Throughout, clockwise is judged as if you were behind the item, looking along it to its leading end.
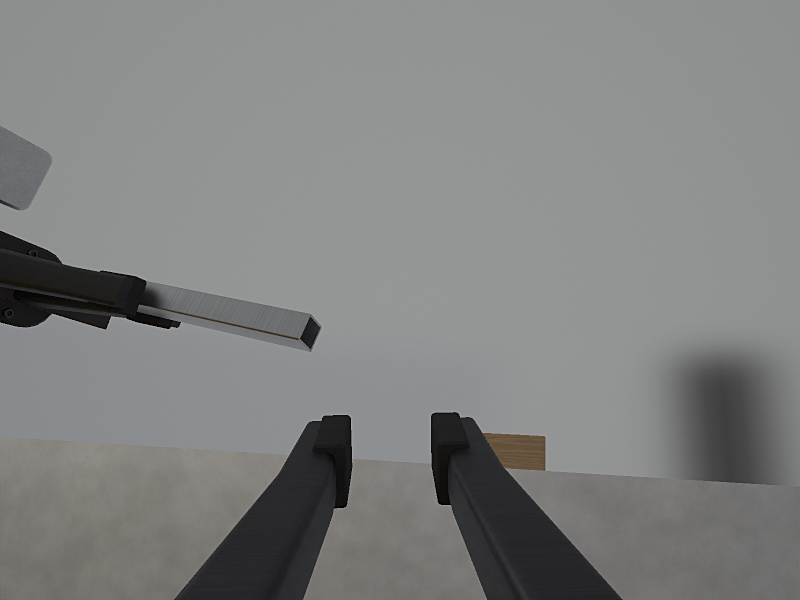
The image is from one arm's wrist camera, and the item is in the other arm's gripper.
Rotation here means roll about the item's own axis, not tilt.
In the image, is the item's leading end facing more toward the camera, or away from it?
Toward
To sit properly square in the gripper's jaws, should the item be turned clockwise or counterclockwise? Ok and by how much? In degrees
Clockwise, 13°
